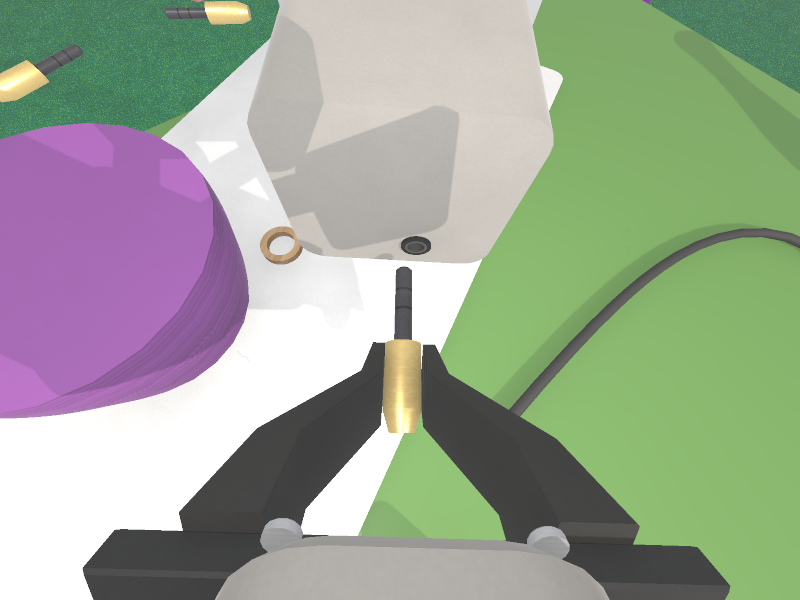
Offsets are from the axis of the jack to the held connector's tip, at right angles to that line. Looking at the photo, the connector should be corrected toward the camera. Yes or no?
Yes
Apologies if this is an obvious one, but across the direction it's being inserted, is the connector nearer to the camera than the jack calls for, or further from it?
further
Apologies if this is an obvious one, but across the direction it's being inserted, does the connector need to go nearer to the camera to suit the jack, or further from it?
nearer
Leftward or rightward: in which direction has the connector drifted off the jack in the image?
Leftward
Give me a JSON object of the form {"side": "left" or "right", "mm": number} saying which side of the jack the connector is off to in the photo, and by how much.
{"side": "left", "mm": 5}
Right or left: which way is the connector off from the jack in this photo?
It's off to the left.
